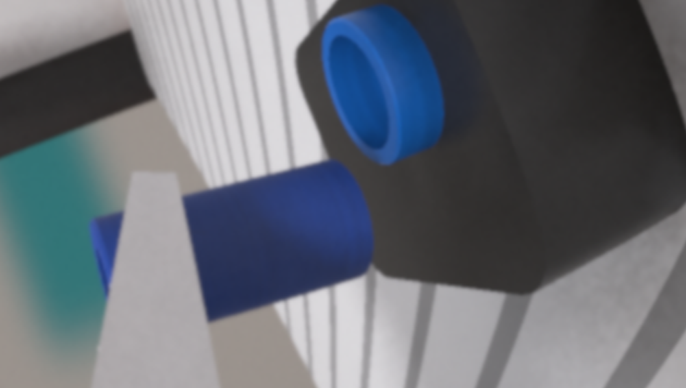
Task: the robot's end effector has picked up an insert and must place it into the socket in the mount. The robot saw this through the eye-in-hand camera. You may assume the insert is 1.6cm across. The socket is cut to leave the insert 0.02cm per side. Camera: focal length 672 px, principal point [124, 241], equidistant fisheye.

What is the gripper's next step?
Swing the insert's tail end 7° down in the image and 7° farther from the camera, pivoting on its tip. Move the insert 14.9 mm up in the image and 1.0 mm farther from the camera. Then push it straight in.

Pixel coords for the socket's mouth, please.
[357, 93]

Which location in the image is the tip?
[342, 219]

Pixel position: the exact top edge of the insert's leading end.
[326, 159]

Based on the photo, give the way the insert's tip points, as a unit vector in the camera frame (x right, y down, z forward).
[0.96, -0.25, 0.11]

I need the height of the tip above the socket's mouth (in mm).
9.0 mm

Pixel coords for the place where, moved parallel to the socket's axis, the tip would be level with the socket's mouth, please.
[400, 195]
